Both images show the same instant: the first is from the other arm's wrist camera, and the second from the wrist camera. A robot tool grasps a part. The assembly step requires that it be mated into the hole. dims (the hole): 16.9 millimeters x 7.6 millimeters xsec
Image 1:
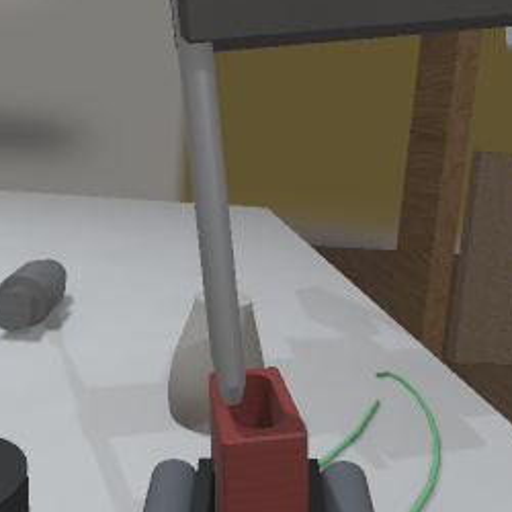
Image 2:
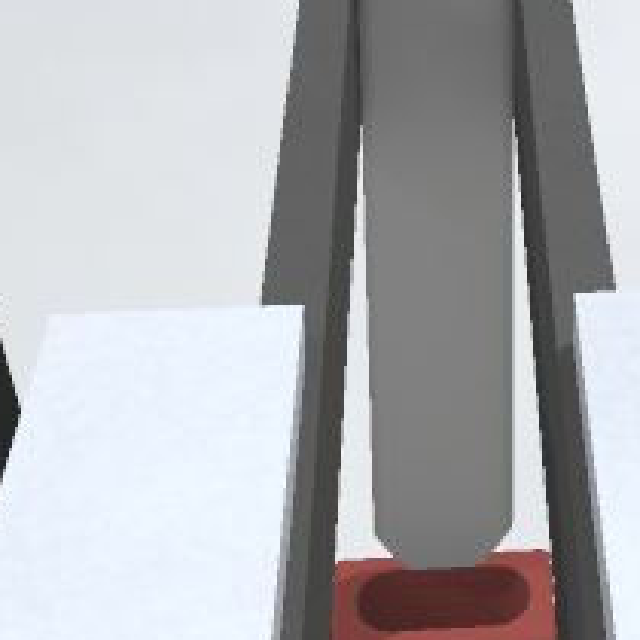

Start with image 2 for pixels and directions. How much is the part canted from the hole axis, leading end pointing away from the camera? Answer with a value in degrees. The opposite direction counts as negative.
-4.3

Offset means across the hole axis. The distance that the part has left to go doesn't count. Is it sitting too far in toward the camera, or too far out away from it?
Too far out away from it

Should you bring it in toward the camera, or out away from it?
In toward the camera

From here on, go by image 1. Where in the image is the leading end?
(230, 391)

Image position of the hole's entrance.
(253, 398)

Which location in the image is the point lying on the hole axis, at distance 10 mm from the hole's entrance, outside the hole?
(252, 335)

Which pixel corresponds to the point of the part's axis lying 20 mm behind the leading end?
(216, 262)

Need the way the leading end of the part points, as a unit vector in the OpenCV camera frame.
[0.09, 0.98, 0.15]

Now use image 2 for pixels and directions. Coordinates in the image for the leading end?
(443, 559)

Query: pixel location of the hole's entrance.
(443, 597)

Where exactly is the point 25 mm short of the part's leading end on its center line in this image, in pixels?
(440, 345)

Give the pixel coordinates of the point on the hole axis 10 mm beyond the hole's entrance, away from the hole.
(443, 520)

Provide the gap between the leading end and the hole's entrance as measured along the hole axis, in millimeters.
1.5

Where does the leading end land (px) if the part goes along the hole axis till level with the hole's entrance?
(443, 570)

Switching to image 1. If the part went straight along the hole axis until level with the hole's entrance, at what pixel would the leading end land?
(230, 400)
